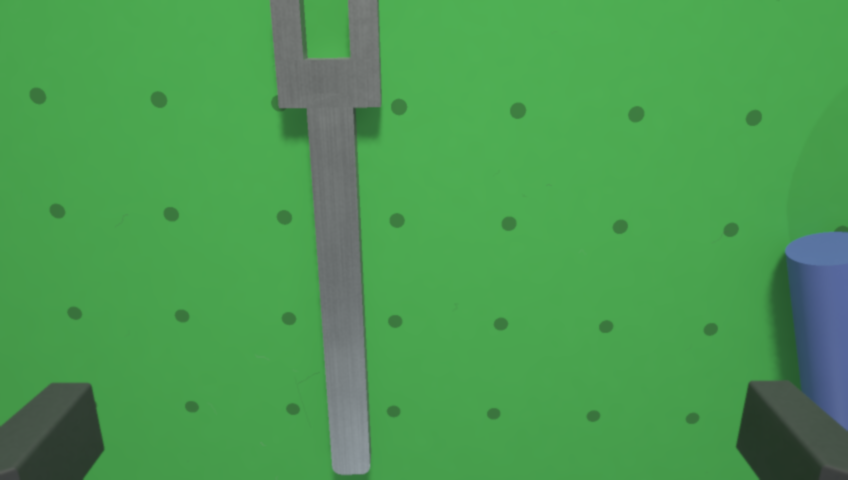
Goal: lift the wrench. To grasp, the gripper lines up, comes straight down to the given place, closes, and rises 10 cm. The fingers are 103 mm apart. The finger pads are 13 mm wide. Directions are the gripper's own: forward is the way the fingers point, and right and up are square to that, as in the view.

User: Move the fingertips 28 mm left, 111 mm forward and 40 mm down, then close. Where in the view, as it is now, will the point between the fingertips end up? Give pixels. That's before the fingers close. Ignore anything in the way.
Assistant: (338, 321)

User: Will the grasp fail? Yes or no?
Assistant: No

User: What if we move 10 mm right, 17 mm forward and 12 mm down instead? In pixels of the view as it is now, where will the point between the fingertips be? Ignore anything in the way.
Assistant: (473, 413)

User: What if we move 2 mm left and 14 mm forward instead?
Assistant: (408, 369)
